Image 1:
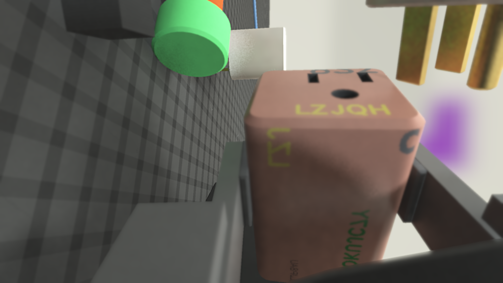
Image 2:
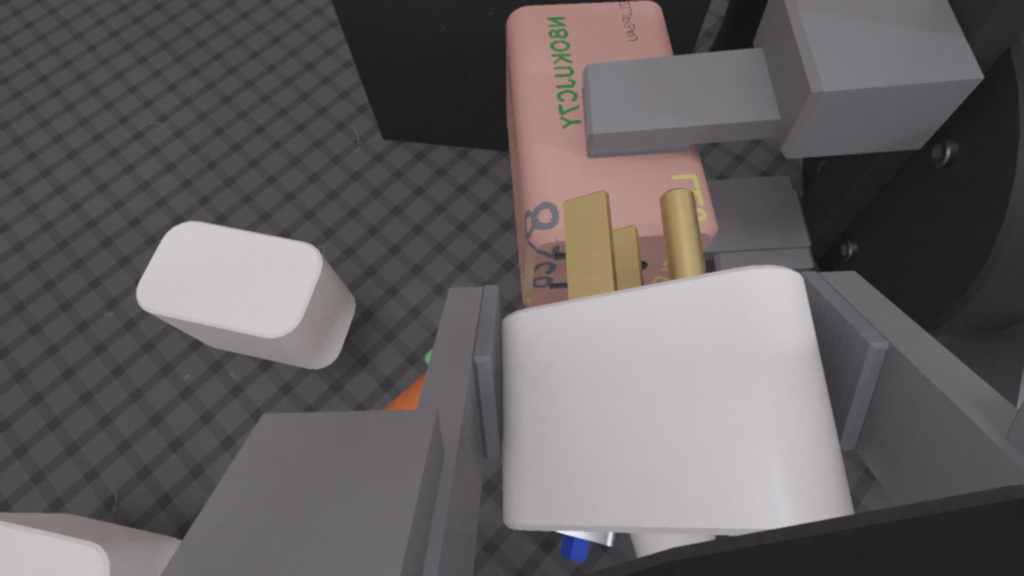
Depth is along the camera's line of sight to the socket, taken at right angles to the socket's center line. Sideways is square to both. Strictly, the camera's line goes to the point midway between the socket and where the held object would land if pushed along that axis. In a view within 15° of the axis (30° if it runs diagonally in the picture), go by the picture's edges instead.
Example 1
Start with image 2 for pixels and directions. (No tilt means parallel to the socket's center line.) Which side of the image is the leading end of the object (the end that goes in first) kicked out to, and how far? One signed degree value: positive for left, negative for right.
-3.8°

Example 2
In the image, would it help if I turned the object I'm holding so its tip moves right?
No

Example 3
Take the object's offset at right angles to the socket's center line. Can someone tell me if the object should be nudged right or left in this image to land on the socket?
It should be nudged left.

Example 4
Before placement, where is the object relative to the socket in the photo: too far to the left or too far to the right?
It's too far to the right.

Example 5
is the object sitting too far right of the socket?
yes

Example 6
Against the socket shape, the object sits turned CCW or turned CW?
CCW

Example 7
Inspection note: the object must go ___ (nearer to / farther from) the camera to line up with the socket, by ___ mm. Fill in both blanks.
Farther from, 22 mm

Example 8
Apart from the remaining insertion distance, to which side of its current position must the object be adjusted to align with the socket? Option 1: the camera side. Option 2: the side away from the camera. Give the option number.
2

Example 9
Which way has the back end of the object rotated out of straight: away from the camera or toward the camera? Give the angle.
Away from the camera, 3.1°

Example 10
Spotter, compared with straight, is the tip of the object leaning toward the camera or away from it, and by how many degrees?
Toward the camera, 3.1°

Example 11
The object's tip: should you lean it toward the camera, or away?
away
